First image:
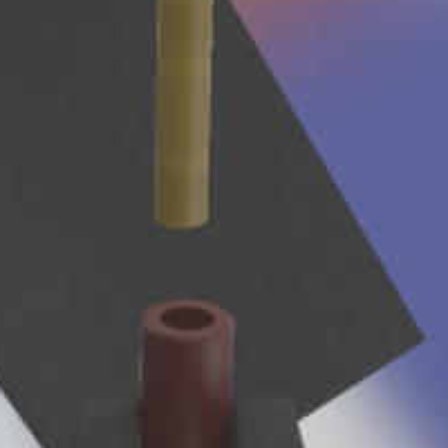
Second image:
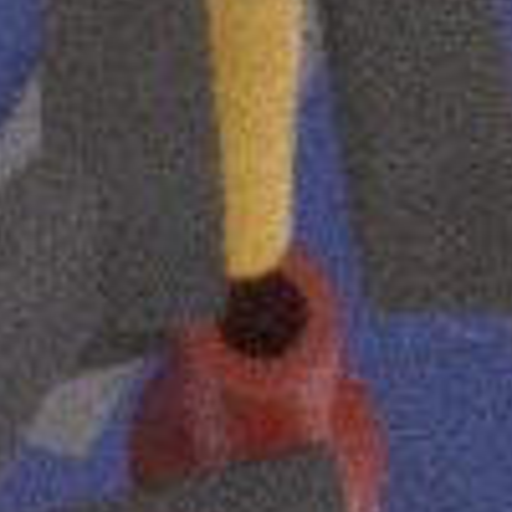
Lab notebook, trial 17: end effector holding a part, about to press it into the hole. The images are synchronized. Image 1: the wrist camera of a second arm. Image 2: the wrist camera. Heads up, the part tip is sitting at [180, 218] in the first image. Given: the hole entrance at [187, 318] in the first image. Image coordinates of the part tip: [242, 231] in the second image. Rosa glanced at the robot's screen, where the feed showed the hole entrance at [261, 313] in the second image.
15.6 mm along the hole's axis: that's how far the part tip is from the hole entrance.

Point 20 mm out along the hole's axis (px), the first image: [190, 185]
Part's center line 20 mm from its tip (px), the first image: [183, 77]
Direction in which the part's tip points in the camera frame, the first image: [-0.01, 0.95, 0.30]
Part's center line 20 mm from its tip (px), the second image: [245, 129]
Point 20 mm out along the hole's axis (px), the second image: [265, 221]
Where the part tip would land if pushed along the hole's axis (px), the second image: [240, 302]
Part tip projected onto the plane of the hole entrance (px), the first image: [178, 322]

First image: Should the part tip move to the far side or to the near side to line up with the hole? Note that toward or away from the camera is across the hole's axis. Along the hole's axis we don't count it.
Far side

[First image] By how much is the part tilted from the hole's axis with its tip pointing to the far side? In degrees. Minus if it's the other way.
0

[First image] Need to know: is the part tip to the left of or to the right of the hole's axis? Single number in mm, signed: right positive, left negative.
-1.2
